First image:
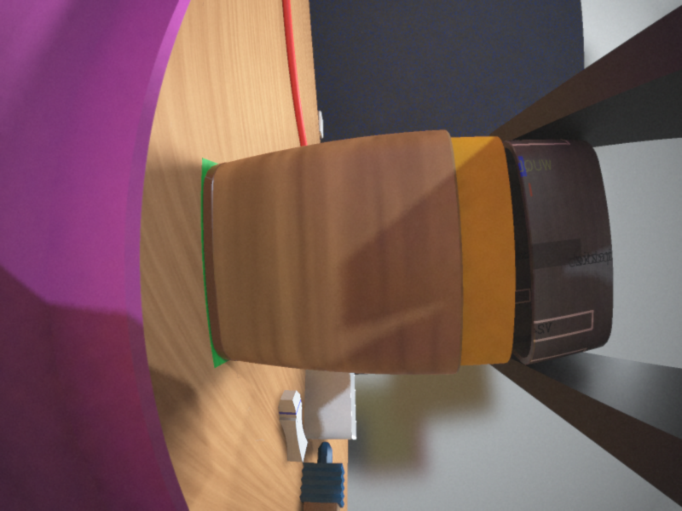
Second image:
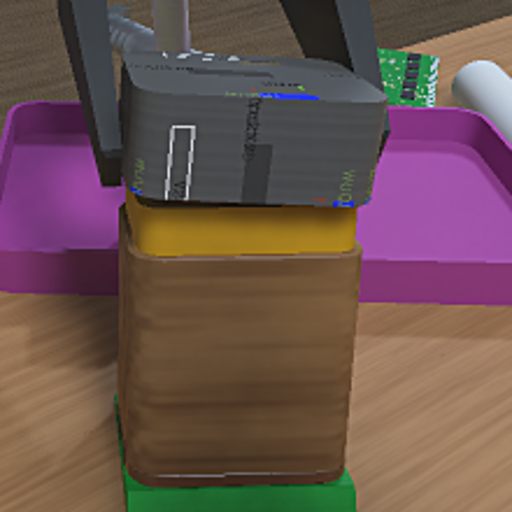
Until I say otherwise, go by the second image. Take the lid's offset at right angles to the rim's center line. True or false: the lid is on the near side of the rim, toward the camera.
True
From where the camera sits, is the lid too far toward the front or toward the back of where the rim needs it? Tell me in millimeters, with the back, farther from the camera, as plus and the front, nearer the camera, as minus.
-5.7 mm
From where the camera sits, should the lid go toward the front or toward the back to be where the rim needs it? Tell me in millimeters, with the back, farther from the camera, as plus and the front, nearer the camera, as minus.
+5.7 mm
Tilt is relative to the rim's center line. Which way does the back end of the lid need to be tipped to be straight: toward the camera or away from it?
The back end needs to be tipped away from the camera.
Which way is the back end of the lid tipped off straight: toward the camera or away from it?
The back end is tipped toward the camera.
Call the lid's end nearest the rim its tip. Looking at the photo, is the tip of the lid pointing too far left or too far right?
It's pointing too far left.
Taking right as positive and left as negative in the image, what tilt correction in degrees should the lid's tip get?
4°
